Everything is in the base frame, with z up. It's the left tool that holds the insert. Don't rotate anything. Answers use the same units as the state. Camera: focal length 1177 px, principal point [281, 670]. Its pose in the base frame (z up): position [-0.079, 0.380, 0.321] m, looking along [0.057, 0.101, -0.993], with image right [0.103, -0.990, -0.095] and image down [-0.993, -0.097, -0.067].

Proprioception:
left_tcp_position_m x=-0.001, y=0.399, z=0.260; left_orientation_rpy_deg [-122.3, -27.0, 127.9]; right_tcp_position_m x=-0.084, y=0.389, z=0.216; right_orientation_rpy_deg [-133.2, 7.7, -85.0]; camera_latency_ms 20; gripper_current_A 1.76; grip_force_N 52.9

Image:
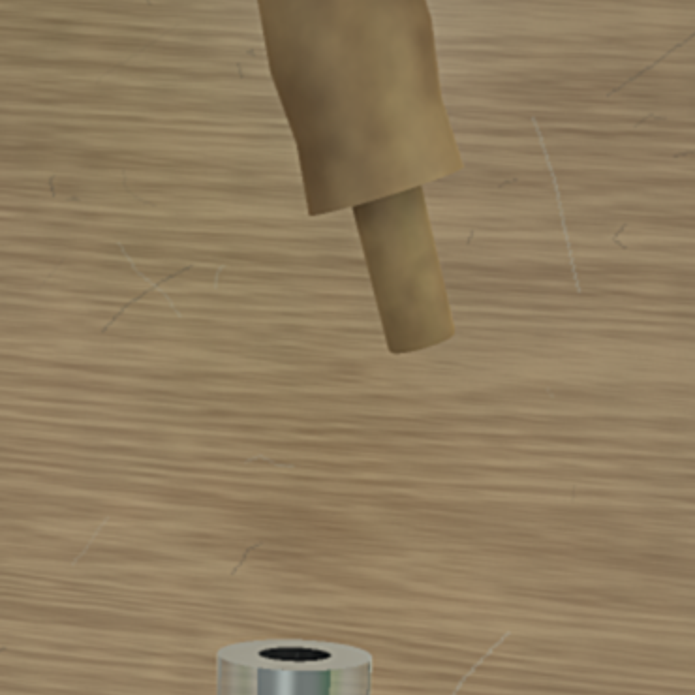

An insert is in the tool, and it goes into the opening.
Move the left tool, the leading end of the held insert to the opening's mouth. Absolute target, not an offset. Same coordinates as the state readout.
x=-0.025, y=0.407, z=0.254
